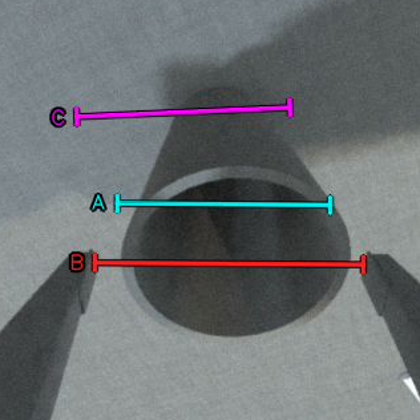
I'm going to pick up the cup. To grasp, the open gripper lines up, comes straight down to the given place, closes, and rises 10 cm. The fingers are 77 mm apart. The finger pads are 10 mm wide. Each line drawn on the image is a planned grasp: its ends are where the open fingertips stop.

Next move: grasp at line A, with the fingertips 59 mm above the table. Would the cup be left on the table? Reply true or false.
false
